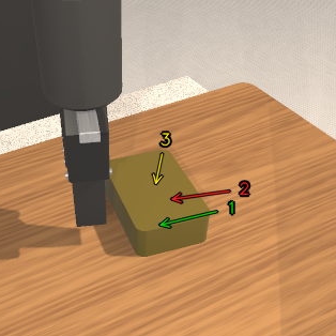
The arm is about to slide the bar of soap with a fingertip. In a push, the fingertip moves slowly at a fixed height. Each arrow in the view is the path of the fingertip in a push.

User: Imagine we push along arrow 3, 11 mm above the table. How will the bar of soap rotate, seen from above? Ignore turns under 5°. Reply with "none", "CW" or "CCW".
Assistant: none

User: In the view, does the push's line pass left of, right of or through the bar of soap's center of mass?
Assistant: Through it

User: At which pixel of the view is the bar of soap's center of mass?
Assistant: (153, 199)

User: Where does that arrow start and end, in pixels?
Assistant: From (162, 153) to (155, 183)
